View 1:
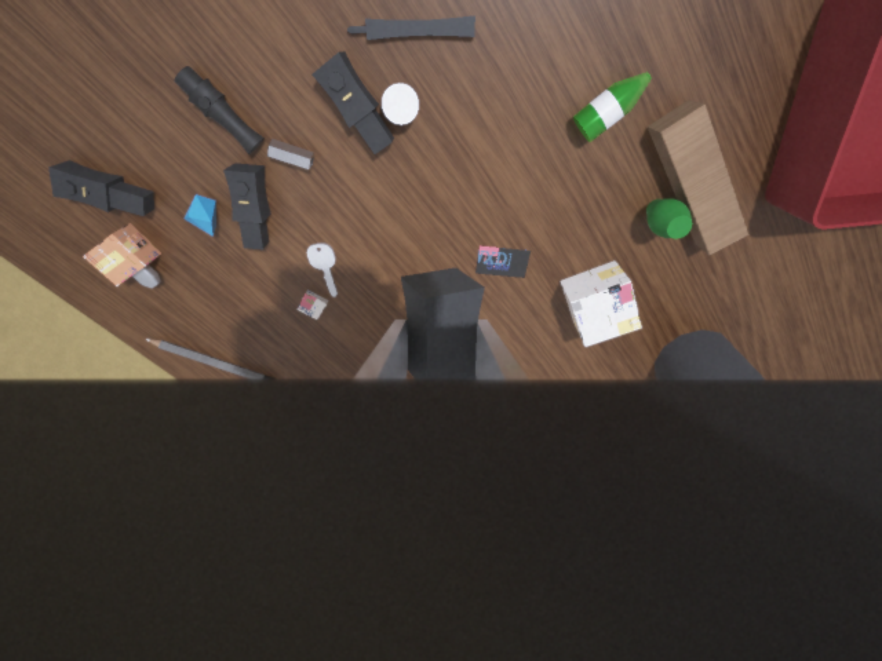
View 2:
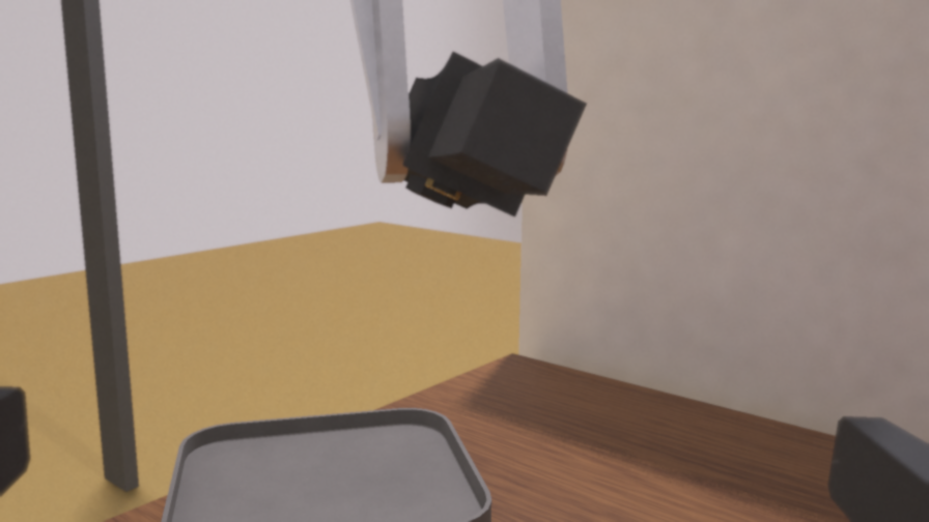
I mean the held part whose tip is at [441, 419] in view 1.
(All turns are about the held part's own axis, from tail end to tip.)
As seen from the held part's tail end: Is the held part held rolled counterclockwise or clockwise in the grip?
counterclockwise
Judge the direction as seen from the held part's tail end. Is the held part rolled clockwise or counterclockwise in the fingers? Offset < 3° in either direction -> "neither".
counterclockwise
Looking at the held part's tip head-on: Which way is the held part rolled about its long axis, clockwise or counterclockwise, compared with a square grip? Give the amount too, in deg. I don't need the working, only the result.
clockwise, 25.2°
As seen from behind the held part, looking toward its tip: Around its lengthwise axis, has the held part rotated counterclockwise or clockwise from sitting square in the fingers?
counterclockwise
